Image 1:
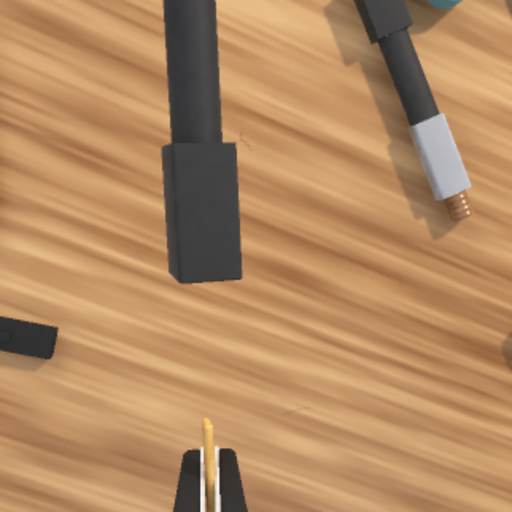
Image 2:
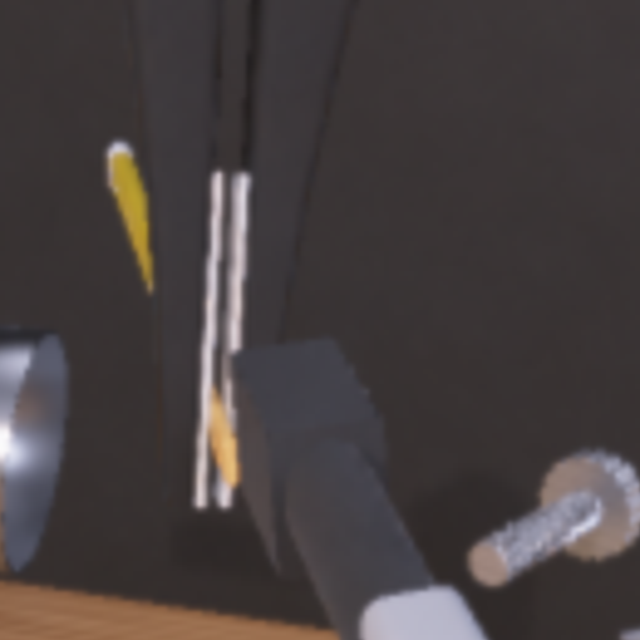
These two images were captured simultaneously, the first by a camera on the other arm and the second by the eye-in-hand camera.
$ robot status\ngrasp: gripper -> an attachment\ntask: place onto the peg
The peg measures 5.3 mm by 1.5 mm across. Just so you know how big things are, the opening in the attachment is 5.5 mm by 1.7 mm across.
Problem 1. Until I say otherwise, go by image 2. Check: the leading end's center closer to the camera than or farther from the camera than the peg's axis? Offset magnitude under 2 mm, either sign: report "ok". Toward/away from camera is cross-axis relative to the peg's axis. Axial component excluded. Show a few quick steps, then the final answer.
Image 2: leading end at (286, 411), peg at (231, 463)
Image 1: leading end at (204, 276), peg at (207, 422)
Let g be the gap along the axis, d the offset away from image 2's camera, and s the offset to the right in image 2
s ≈ 6.6 mm
In image 2 it looks -2.6 mm out along the axis: 0.43 g + 0.9 d - 0.03 s = -2.6
In image 1 it looks 22.3 mm out along the axis: 0.95 g + 0.28 d - 0.12 s = 22.3
Solving: g = 29.2 mm, d = -16.6 mm
So: Closer
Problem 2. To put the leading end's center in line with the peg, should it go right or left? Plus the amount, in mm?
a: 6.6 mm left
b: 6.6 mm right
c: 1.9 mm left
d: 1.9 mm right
a
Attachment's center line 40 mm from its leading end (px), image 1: (189, 8)
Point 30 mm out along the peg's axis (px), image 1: (199, 260)
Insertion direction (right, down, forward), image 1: [0.03, 0.99, 0.13]
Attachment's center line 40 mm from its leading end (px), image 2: (383, 604)
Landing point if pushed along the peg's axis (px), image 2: (237, 303)
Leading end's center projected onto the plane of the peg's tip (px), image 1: (212, 455)
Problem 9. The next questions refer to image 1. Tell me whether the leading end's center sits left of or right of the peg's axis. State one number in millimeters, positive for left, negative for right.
-0.7
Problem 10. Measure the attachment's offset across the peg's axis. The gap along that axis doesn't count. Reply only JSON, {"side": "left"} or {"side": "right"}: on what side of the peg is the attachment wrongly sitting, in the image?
{"side": "right"}
